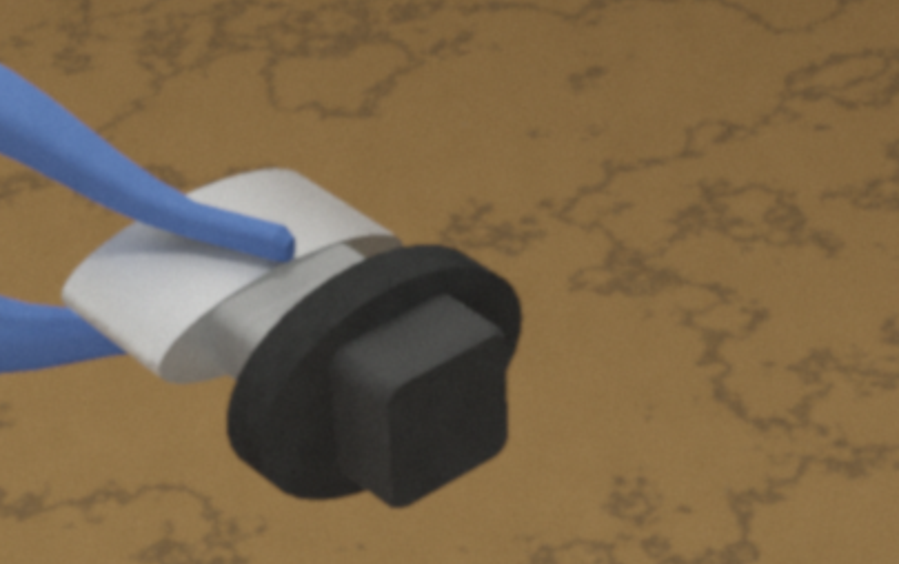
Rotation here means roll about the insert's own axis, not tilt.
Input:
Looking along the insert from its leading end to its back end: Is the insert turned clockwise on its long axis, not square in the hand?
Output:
No

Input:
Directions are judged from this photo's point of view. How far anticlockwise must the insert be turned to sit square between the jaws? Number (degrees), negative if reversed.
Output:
-6
